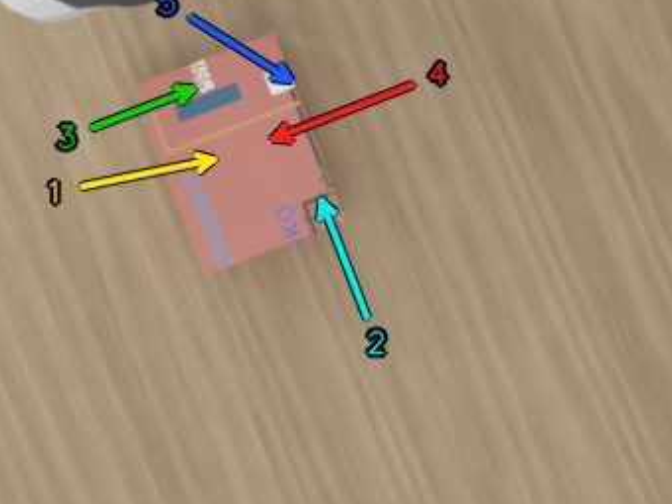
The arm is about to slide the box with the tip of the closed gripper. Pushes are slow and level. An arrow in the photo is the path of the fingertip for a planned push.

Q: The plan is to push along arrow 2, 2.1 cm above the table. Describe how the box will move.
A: It slides, and turns counterclockwise by about 10° (seen from above).
